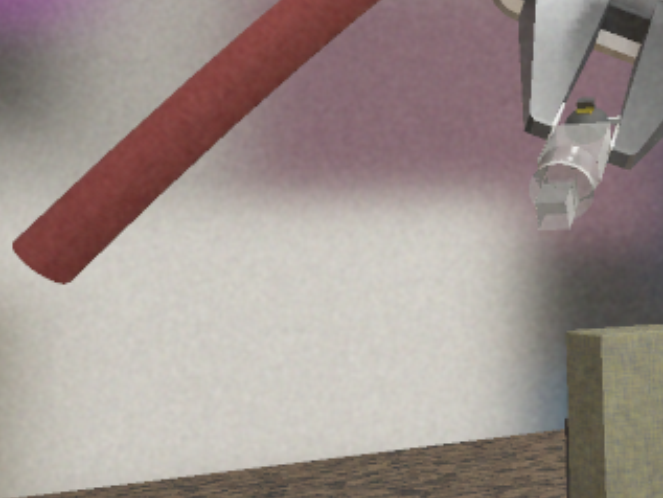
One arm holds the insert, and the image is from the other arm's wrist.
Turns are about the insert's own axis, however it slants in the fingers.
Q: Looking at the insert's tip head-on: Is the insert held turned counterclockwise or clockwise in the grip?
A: counterclockwise
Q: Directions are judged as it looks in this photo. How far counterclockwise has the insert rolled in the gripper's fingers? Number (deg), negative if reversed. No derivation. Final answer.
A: 25
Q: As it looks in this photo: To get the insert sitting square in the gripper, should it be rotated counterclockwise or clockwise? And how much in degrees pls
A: clockwise, 25°
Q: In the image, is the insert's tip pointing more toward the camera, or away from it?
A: toward
